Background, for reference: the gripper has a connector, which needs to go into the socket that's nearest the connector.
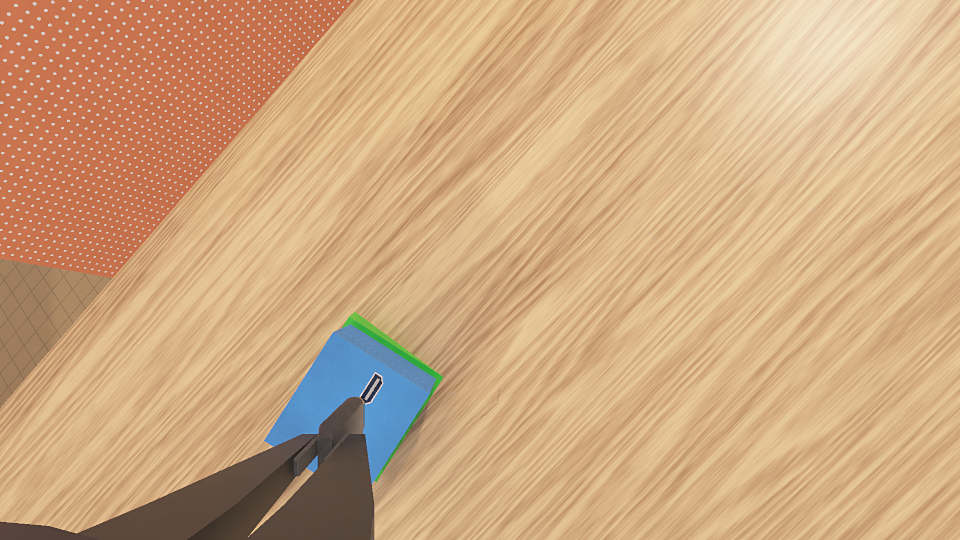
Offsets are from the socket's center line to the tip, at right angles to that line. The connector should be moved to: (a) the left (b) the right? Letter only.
a
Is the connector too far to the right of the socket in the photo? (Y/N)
Y
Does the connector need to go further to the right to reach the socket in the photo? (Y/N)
N
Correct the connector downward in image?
No
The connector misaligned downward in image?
Yes
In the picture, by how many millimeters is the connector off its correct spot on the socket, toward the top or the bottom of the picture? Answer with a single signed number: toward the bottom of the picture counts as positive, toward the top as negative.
+1.4 mm
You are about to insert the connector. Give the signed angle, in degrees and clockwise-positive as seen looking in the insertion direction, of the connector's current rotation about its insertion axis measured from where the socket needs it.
-33°
